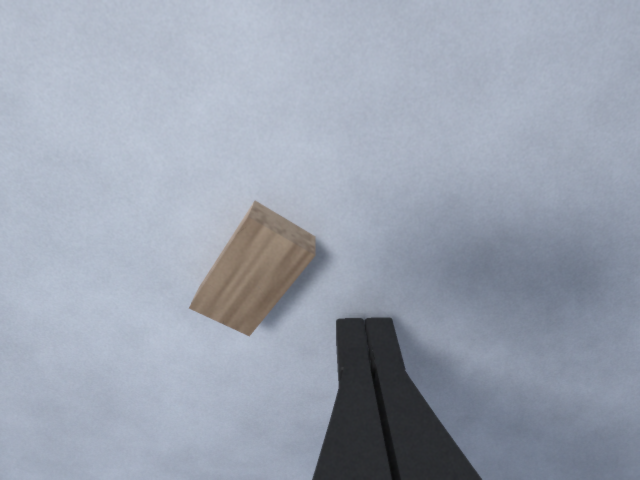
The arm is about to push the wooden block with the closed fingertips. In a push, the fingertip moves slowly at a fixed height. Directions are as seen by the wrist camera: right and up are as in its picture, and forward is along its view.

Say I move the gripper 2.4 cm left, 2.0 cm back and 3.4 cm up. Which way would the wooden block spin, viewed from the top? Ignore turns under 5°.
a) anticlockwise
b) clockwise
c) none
a

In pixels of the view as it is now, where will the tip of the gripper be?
[286, 229]

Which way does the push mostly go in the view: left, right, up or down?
up

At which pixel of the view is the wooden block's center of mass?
[252, 272]

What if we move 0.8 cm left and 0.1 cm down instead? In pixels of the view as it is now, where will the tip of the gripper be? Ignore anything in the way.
[341, 333]

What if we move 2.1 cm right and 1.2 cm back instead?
[436, 339]

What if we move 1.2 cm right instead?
[398, 329]
